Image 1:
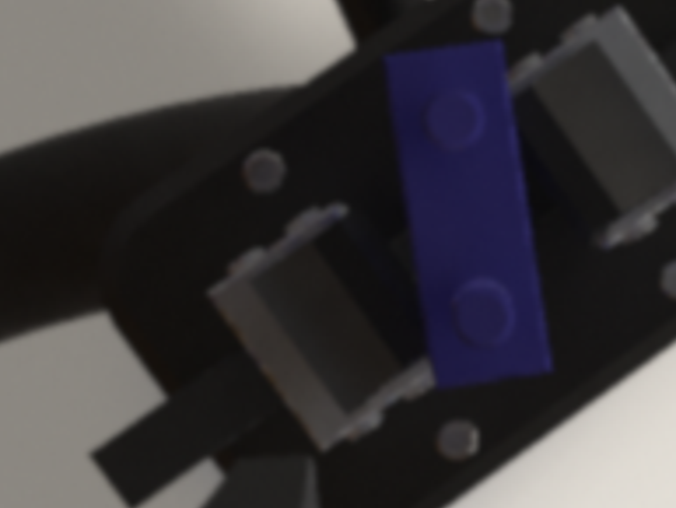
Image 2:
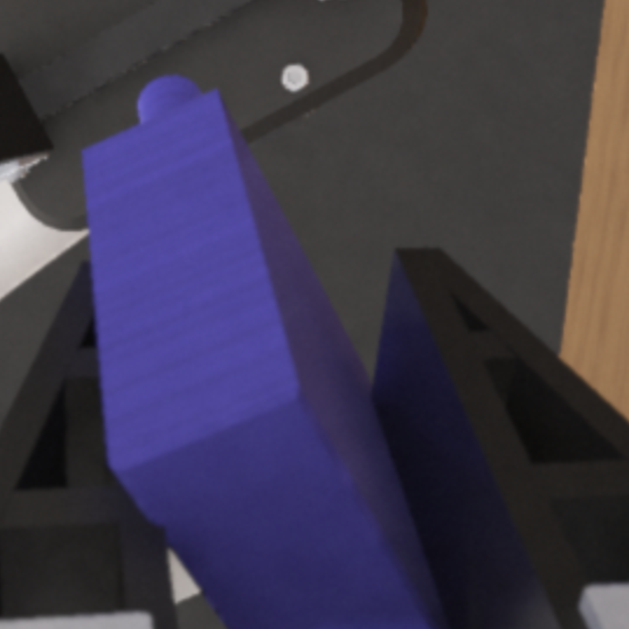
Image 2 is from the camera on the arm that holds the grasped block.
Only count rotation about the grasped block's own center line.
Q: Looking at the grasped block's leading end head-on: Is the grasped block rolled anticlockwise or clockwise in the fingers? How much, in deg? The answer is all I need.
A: Clockwise, 27 deg
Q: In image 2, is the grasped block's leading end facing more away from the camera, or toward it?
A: Away
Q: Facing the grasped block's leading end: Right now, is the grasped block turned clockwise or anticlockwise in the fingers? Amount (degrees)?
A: Clockwise, 27 deg
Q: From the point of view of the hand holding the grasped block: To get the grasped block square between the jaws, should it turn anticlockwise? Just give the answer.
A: No
